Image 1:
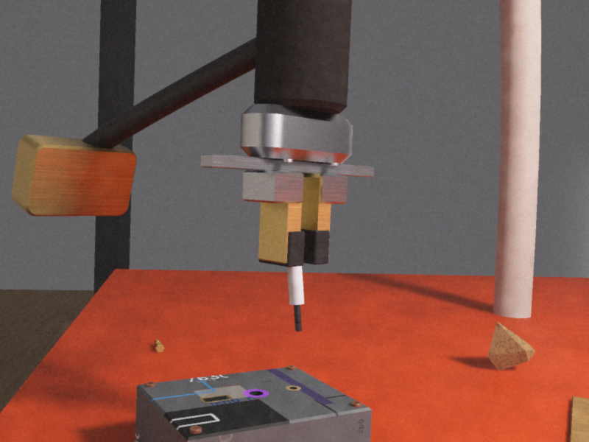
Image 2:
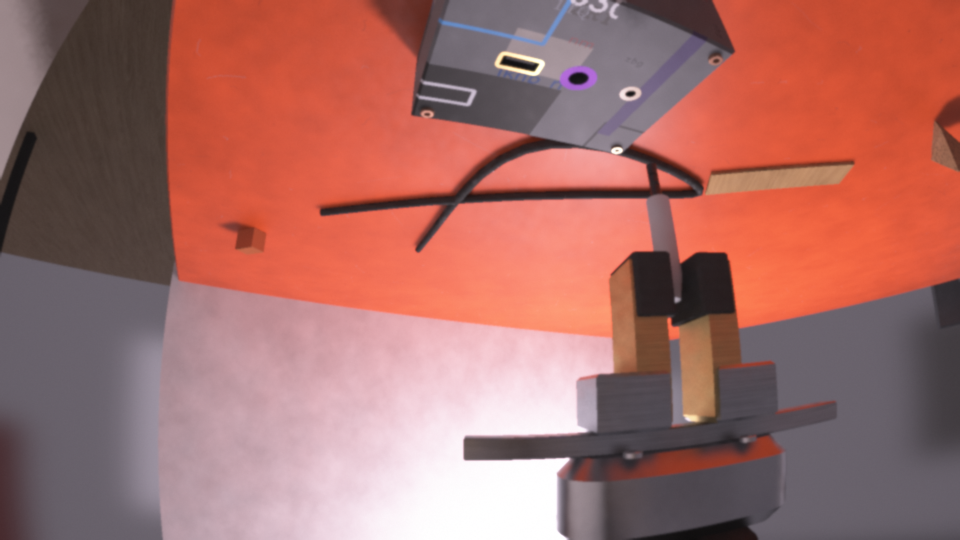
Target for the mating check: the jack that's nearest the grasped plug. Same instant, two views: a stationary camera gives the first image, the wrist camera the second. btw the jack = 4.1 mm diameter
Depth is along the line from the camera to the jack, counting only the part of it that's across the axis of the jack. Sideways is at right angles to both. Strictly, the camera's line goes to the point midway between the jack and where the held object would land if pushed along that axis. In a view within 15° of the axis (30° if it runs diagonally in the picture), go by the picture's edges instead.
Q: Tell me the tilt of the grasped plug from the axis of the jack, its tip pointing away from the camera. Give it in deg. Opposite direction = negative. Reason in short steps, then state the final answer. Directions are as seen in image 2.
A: Tip at (650,164)
30 mm back along its center line: (665,247)
If it were straight, that would be at (664,251)
The difference has a component of 3.6 px nearer to the camera
At about 0.99 px/mm, that's 3.6 / 0.99 = 3.6 mm
Its rear end leans asin(3.6 / 30) = 7° that way, so its tip points further from the camera
Final answer: 7

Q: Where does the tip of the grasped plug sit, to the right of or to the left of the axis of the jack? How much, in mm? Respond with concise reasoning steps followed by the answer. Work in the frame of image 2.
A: Tip at (650,164), jack at (630,93)
Gap along the axis ≈ 29.4 mm
Pushed straight in, it lands at (636,94)
Its miss has a component of 5.5 px to the right
Scale that way ≈ 2.73 px/mm
Offset = 5.5 / 2.73 = 2.0 mm
Final answer: 2.0 mm right

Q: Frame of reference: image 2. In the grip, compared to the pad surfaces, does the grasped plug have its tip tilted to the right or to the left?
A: right

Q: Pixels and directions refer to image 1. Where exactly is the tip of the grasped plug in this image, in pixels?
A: (298,331)

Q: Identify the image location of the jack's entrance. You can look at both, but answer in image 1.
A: (293,388)

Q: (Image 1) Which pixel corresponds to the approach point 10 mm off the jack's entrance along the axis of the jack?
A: (294,369)

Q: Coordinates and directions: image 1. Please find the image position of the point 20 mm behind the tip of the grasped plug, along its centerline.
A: (296,292)

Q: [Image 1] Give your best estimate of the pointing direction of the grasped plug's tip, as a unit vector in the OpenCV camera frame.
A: [0.07, 1.00, 0.00]

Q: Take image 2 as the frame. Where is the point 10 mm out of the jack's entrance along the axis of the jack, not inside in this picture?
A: (635,116)

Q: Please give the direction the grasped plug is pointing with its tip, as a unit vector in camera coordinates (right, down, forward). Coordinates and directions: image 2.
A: [0.04, -0.92, 0.39]

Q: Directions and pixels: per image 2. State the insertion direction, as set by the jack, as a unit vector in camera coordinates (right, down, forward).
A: [0.00, -0.96, 0.28]

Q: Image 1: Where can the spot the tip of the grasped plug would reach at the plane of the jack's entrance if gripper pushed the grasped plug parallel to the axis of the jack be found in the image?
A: (296,387)

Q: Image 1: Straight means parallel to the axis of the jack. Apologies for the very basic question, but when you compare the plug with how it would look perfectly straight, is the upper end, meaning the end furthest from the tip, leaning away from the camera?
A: Yes
